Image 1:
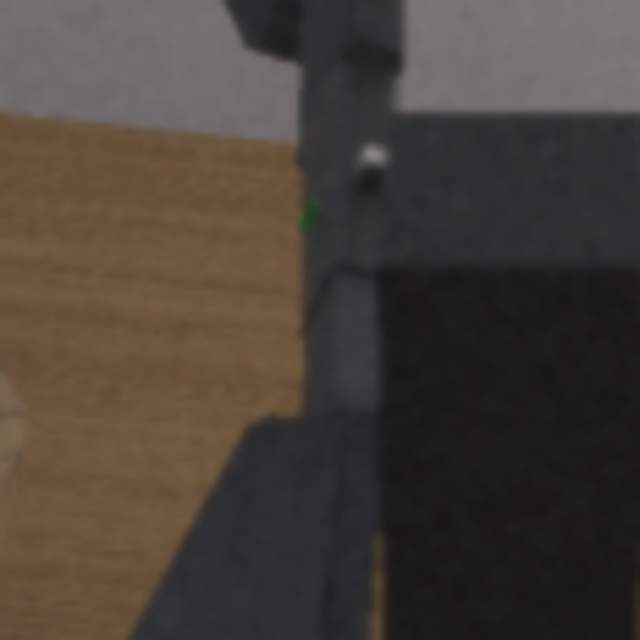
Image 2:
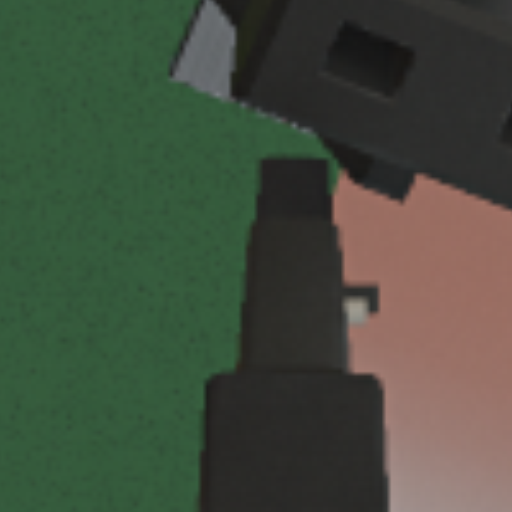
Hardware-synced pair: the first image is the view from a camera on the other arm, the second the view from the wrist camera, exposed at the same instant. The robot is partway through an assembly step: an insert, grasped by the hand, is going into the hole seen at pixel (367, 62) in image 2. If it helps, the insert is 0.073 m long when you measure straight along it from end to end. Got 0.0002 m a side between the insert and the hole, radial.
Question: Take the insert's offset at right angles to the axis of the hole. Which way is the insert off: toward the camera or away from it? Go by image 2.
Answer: Away from the camera, 8 mm.

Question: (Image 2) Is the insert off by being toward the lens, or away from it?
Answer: Away from the lens, 8 mm.

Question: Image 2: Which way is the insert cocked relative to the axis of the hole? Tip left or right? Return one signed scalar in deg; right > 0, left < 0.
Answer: -1

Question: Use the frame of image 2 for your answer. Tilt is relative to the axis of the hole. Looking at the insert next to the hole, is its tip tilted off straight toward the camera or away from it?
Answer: Its tip is tilted off toward the camera.

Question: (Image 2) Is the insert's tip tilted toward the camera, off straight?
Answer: Yes.

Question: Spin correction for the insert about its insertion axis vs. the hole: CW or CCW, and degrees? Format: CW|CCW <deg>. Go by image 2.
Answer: CW 22

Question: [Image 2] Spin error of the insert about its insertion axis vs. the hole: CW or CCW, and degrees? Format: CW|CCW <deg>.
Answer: CCW 22
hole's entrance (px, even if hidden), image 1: [518, 427]
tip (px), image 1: [345, 438]
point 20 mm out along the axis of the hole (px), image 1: [519, 236]
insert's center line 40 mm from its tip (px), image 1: [351, 73]
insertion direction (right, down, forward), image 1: [0.00, 0.46, -0.89]
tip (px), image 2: [294, 173]
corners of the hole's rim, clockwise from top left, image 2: [342, 22], [415, 52], [392, 100], [320, 71]
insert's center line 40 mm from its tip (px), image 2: [293, 441]
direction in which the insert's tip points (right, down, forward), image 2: [-0.02, -0.42, 0.91]
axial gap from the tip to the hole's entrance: 1 mm
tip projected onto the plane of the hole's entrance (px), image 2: [294, 167]
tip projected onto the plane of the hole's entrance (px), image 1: [344, 452]

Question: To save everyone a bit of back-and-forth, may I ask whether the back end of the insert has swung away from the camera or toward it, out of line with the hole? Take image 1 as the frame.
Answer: Toward
